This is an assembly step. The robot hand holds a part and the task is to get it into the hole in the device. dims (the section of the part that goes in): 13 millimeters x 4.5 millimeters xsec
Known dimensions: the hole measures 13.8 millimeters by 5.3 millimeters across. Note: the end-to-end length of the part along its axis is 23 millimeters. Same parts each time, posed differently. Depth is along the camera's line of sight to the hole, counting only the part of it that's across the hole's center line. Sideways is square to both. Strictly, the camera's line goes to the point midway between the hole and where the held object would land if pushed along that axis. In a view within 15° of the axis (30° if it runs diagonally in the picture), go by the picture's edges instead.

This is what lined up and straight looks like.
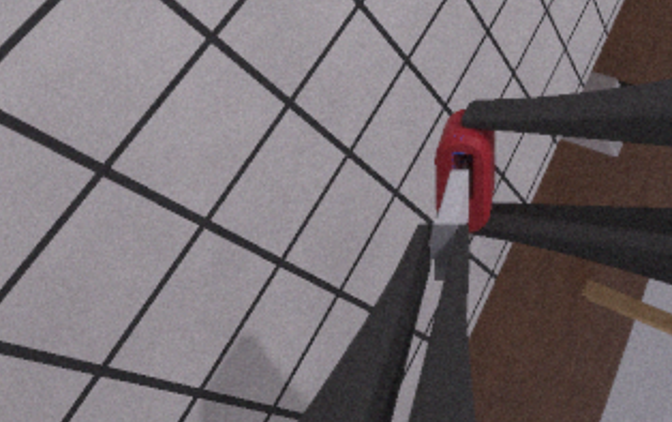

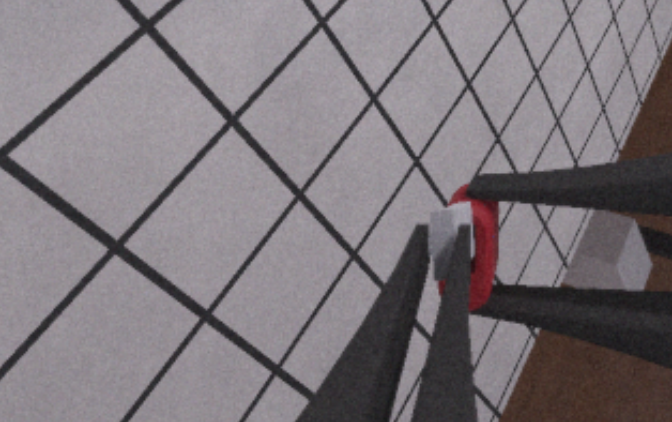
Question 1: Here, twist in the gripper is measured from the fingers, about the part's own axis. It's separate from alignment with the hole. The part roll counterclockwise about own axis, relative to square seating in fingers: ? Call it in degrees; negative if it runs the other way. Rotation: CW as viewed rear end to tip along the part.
+7
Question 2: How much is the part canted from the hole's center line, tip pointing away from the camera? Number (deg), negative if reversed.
+15
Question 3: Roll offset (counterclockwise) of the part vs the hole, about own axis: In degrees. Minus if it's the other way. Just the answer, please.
+9
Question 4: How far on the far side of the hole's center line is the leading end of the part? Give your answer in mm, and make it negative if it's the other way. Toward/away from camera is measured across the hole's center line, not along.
-9.4
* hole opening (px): [466, 248]

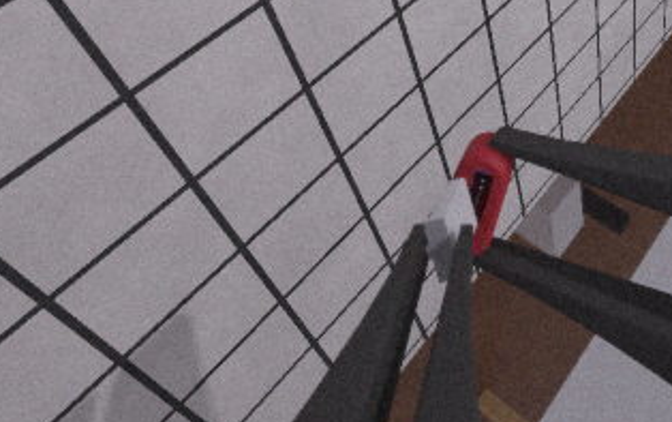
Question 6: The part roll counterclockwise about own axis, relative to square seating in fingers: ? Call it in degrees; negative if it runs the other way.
+15
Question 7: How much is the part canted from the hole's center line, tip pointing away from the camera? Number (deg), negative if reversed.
+1
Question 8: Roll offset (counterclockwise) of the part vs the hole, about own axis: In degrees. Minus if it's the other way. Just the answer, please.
+31
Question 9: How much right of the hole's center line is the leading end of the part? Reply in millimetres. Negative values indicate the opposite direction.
-3.0
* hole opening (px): [477, 197]

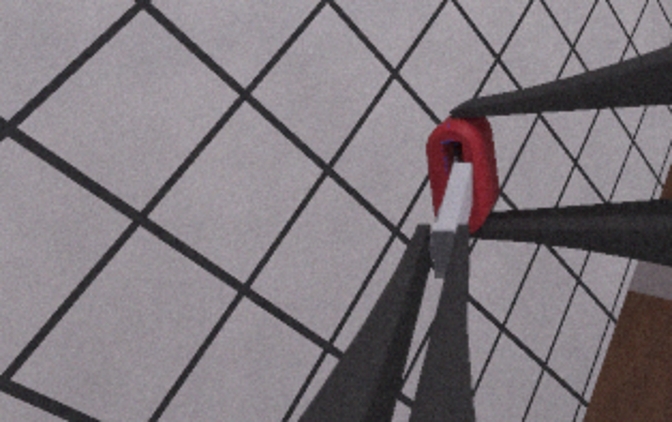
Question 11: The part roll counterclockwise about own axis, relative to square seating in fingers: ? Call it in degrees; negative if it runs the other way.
-1
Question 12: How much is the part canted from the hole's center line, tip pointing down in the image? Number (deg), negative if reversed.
-22
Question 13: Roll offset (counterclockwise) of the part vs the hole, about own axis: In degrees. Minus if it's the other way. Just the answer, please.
-11
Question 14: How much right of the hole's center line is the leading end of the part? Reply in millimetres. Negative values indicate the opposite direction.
+3.8
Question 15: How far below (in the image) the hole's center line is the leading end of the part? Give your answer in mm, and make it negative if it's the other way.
+1.6
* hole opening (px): [454, 167]

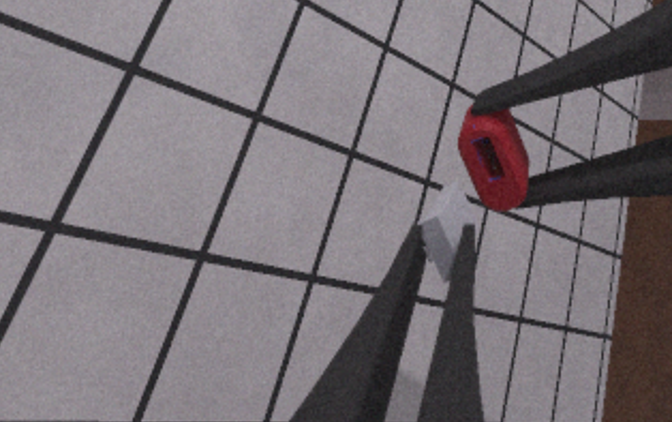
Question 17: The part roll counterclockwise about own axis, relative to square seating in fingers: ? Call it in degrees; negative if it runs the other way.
+26
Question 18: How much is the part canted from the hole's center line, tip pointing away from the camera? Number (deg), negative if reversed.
+11
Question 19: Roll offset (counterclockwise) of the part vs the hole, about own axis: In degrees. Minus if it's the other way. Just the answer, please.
+5
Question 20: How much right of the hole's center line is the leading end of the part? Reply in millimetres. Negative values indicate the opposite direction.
-4.6
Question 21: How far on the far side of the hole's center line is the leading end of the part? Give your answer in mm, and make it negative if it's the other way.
+1.2
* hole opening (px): [489, 159]

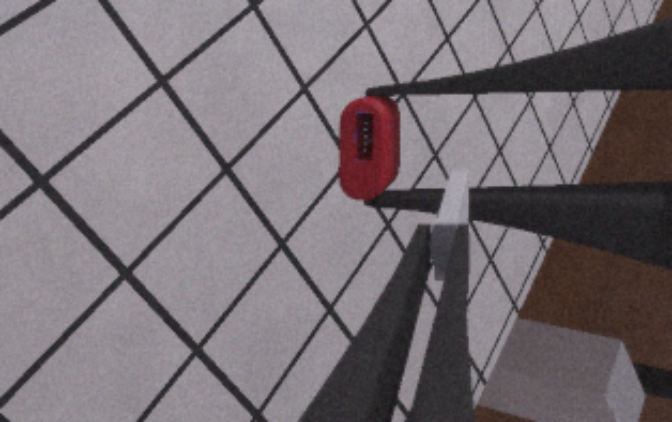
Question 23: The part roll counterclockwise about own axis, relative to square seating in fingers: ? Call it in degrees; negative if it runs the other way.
0
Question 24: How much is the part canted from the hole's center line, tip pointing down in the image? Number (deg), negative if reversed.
-22
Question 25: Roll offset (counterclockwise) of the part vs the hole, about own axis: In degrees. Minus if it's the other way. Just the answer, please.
-3
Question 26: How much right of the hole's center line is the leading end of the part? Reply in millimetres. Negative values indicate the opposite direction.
+32.9
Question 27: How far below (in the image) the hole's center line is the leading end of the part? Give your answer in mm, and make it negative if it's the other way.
+9.7
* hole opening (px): [364, 137]

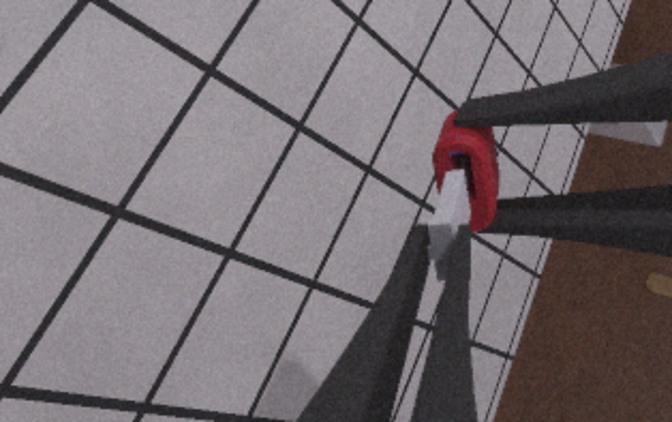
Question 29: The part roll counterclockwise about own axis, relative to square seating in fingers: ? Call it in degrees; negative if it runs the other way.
+8
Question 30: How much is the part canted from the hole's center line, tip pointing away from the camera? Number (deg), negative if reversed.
0
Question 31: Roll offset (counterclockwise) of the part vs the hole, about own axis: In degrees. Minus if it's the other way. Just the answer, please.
0
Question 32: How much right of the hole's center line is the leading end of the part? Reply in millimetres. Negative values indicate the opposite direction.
-0.2
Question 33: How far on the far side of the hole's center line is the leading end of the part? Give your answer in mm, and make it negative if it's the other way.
+0.3
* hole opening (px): [463, 176]

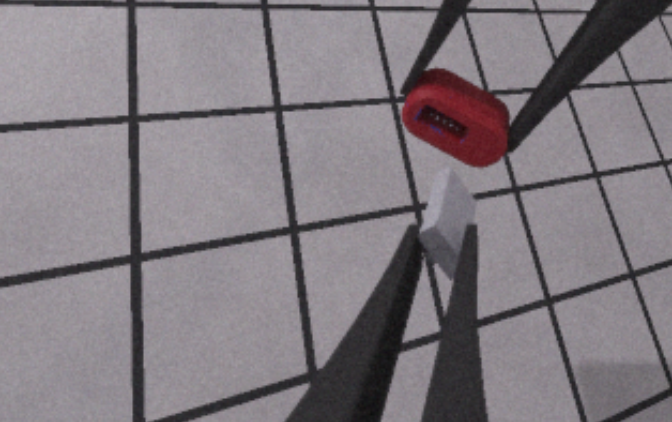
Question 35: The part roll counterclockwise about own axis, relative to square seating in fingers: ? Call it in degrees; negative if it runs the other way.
+30
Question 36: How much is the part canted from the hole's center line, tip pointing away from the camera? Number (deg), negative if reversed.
-6
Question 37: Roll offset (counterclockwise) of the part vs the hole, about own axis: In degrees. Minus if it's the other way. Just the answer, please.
-28
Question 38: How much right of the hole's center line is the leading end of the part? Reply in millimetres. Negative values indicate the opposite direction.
+7.5
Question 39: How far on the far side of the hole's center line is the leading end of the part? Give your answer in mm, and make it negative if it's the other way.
+11.5
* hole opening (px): [443, 124]
